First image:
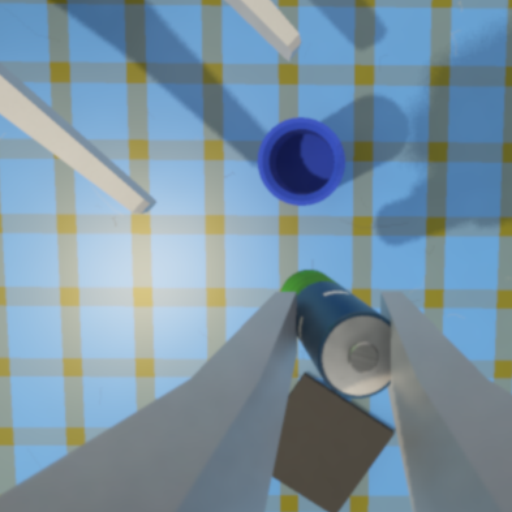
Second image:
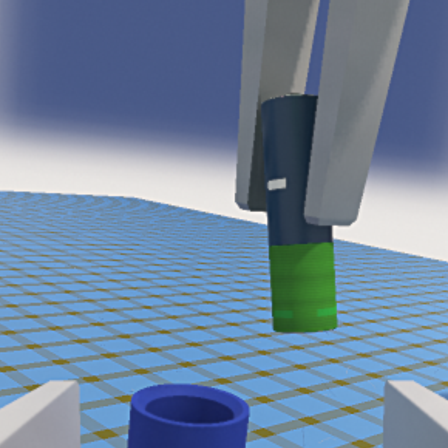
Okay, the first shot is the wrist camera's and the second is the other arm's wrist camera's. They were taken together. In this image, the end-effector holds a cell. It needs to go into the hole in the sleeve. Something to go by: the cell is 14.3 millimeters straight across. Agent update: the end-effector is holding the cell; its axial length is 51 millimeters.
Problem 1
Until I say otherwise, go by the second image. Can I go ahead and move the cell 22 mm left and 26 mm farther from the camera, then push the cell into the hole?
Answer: Not yet. That move goes the wrong way. Swing the cell's tail end 10° right and 8° closer to the camera, pivoting on its leading end. Move the cell 22 mm left and 26 mm closer to the camera. Then guide it straight in.
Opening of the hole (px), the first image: (301, 161)
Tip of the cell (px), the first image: (308, 298)
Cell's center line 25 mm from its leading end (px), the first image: (329, 320)
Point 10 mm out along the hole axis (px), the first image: (299, 160)
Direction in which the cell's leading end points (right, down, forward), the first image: [-0.22, -0.08, 0.97]
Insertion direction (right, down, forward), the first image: [-0.01, -0.10, 0.99]
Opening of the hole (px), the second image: (190, 403)
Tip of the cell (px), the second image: (305, 329)
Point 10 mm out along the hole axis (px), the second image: (195, 353)
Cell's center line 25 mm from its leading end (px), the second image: (299, 216)
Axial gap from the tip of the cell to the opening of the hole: 11 mm
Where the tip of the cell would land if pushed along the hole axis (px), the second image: (298, 376)
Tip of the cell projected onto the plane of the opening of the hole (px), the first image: (310, 289)

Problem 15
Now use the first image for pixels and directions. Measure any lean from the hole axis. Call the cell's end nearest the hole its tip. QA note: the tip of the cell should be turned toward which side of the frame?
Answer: Right

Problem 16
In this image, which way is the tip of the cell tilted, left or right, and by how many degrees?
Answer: Left, 12 degrees
